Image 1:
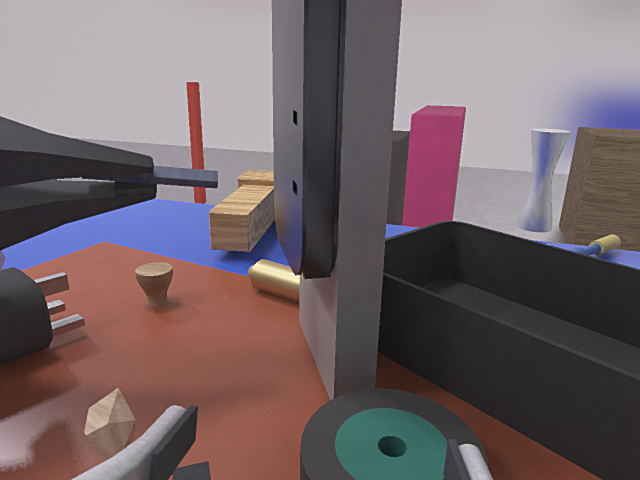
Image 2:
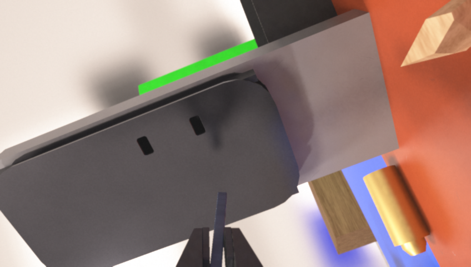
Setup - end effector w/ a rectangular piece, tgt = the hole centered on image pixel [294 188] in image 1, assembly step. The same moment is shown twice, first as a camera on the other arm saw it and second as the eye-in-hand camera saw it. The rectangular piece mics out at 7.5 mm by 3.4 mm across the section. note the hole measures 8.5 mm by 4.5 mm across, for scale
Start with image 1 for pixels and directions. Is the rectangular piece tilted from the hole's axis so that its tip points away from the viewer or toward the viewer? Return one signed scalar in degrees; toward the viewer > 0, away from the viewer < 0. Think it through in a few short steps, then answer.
If it were straight, the rectangular piece would be seen about 89° from end-on
It's seen about 88° from end-on
Its rear end leans 89 - 88 = 1° toward the viewer, so its tip points away from the viewer
Answer: -1
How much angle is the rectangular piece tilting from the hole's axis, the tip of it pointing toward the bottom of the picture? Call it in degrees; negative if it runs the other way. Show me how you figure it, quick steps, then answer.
Tip at (217, 179)
20 mm back along its center line: (162, 175)
If it were straight, that would be at (163, 181)
The difference has a component of 5.8 px toward the top of the picture
At about 2.71 px/mm, that's 5.8 / 2.71 = 2.1 mm
Its rear end leans asin(2.1 / 20) = 6° that way, so its tip points toward the bottom of the picture
Answer: +6
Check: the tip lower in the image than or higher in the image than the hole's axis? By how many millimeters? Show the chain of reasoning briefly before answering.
Tip at (217, 179), hole at (294, 188)
Gap along the axis ≈ 25.8 mm
Pushed straight in, it lands at (284, 177)
Its miss has a component of 10.7 px toward the top of the picture
Scale that way ≈ 2.7 px/mm
Offset = 10.7 / 2.7 = 4.0 mm
Answer: 4.0 mm higher
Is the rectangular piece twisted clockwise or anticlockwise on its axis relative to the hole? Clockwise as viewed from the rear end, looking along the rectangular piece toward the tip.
clockwise
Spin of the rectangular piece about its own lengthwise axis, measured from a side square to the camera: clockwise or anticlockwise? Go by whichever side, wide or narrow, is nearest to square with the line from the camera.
clockwise
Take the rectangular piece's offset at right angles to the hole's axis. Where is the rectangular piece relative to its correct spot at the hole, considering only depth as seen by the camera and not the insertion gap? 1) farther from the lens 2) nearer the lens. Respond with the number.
1
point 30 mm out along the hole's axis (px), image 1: (207, 191)
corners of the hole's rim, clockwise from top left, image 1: (292, 179), (297, 184), (297, 197), (292, 191)
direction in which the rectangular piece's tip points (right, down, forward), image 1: [0.96, 0.05, 0.26]
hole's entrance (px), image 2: (197, 125)
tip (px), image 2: (222, 200)
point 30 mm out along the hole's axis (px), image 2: (196, 158)
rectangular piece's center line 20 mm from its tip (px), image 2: (218, 236)
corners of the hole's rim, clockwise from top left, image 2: (188, 118), (198, 114), (206, 132), (196, 136)
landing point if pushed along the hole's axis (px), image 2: (219, 167)
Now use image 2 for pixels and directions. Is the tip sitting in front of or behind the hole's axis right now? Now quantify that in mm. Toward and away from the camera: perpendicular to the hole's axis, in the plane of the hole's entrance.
20.4 mm behind
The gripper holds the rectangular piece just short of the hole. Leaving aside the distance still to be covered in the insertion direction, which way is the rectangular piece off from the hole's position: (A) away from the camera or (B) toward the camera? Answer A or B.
A
